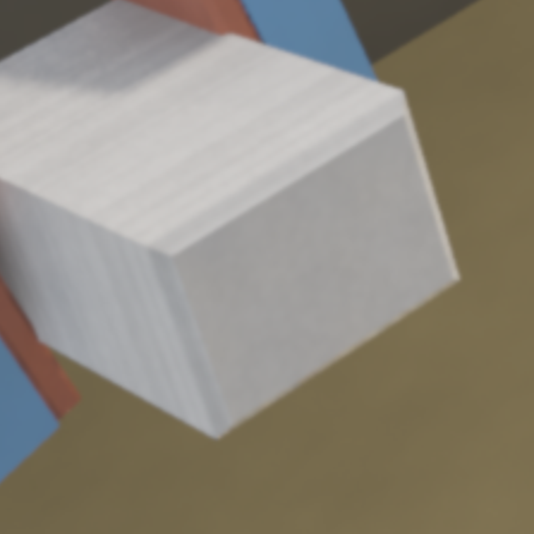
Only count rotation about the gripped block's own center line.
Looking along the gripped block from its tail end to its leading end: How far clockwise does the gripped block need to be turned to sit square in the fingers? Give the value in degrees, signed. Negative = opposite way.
14
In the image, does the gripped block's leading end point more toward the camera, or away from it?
Toward
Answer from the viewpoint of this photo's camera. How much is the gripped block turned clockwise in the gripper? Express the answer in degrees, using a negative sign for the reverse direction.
14
